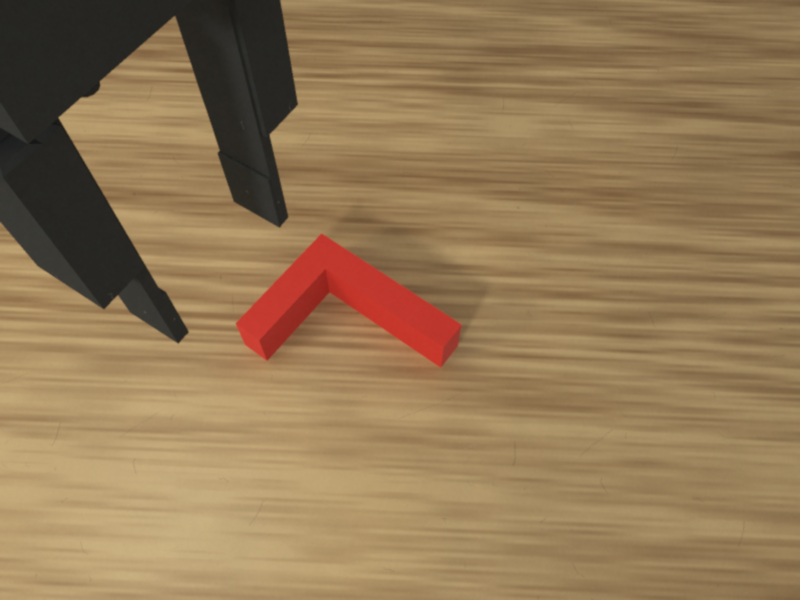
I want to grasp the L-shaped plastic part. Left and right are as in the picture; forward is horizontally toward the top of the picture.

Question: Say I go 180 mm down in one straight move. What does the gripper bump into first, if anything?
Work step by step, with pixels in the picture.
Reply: Path of the gripper's tip: (212, 263) to (290, 445)
Height above the table: 160 mm to -20 mm
After 160 mm, a finger hits the table at (297, 388).
Answer: The table
